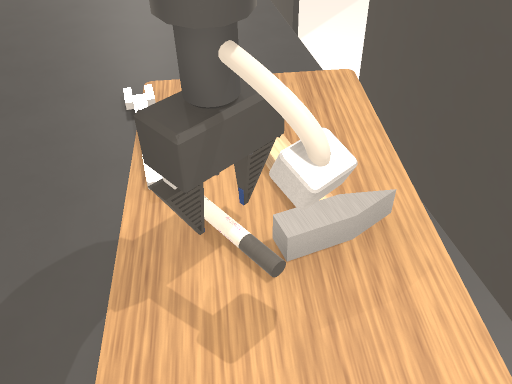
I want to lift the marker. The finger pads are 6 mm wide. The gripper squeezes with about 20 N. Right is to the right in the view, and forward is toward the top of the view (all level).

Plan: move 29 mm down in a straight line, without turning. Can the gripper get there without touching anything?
No.
